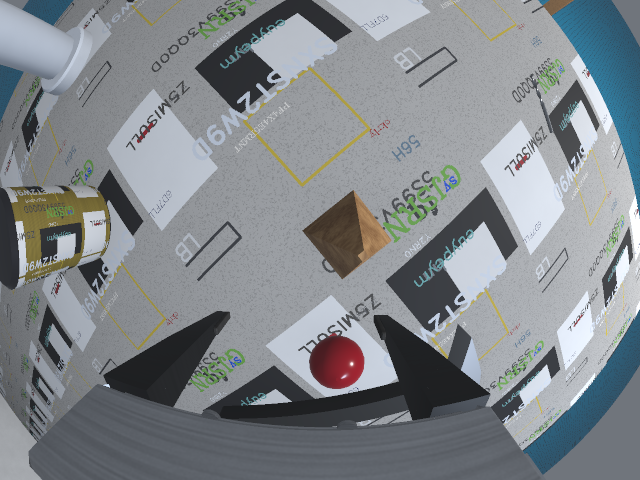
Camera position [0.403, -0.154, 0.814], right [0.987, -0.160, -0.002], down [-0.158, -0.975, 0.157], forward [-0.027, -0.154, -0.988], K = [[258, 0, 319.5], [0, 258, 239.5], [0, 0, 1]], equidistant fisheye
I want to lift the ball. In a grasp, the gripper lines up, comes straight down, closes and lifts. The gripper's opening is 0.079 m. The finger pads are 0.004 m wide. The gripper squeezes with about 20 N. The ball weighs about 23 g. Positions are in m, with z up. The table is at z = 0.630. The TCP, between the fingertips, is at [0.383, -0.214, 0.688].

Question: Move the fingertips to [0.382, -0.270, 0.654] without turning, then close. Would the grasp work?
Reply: Yes

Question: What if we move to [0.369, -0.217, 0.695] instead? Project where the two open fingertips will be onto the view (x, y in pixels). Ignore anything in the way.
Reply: [205, 325] and [350, 332]

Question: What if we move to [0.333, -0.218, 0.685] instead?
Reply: [165, 322] and [285, 333]
